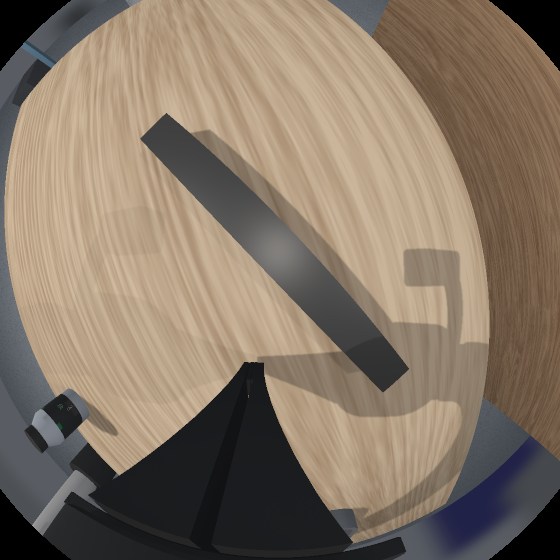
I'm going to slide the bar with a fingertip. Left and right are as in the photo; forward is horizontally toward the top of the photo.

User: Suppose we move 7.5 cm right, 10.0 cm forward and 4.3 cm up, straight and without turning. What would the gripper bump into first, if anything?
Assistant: The bar
